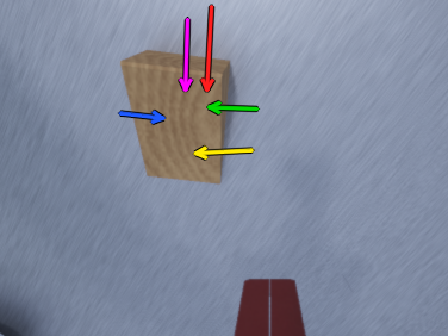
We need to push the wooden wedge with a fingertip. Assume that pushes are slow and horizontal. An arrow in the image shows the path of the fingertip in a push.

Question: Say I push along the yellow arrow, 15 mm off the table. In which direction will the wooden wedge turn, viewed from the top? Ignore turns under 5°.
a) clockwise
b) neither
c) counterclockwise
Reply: a

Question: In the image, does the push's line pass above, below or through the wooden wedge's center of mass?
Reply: Below it

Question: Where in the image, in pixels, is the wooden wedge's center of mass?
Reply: (182, 109)

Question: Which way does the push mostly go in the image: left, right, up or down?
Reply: left

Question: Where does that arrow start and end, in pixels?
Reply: From (251, 150) to (196, 153)
